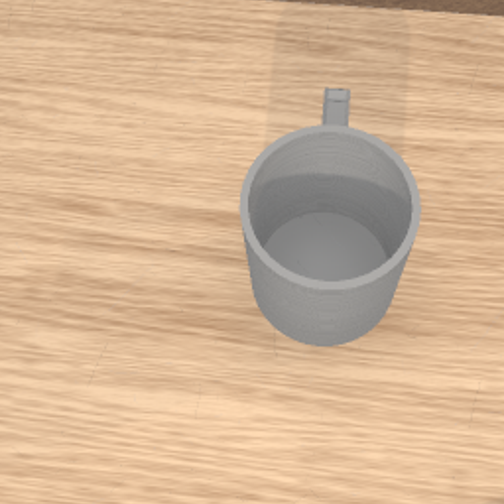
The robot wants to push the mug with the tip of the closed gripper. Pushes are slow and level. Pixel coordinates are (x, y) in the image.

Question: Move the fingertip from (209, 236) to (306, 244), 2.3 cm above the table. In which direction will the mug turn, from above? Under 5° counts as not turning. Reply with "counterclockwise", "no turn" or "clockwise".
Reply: no turn

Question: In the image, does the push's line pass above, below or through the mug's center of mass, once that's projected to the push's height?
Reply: Through it

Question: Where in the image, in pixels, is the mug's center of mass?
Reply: (326, 235)

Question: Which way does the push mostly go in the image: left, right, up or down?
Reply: right
